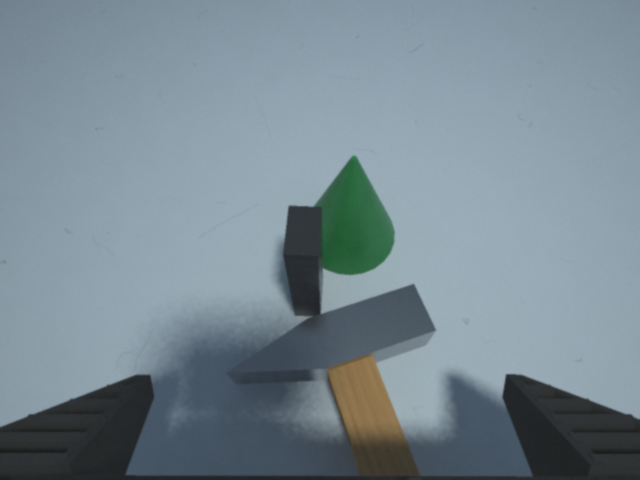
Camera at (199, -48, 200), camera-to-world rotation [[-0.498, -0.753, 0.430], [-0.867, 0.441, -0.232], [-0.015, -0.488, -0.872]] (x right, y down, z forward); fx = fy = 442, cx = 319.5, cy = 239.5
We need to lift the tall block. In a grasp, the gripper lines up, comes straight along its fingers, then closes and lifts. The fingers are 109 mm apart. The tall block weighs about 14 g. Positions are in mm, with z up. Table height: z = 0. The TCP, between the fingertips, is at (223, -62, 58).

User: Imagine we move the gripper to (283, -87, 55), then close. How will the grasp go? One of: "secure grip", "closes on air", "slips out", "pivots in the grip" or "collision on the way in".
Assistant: secure grip

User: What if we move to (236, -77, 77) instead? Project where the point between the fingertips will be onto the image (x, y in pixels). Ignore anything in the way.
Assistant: (347, 305)

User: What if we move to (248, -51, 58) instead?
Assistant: (259, 334)

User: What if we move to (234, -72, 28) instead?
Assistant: (335, 360)

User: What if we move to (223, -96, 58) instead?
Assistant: (417, 331)

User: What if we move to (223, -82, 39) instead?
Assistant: (375, 367)

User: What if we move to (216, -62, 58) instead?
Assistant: (338, 405)
